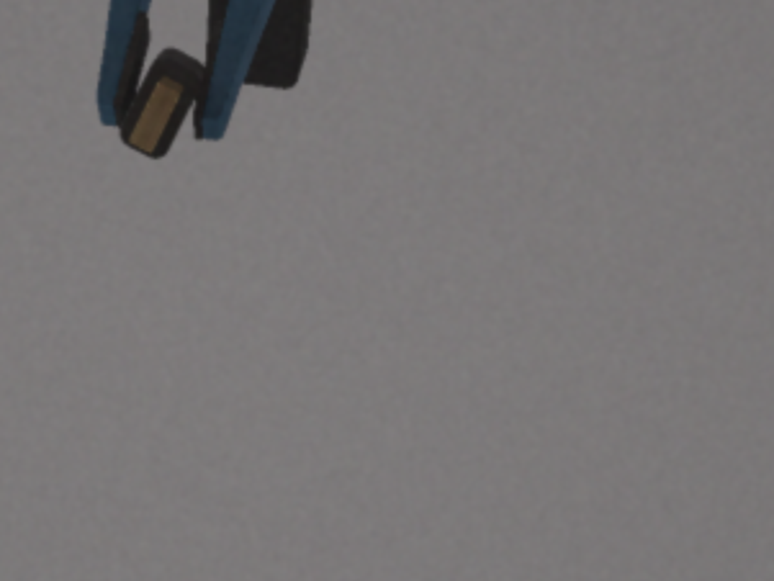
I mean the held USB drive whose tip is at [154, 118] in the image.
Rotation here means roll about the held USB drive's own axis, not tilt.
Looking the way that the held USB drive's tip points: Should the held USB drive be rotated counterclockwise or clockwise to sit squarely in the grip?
Clockwise

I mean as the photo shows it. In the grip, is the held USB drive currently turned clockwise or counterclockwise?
Clockwise

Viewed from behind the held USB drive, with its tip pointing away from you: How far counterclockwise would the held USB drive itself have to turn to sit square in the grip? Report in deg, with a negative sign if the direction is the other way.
-21

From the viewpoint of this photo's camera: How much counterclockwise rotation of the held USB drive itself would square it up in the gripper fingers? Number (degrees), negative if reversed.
+21
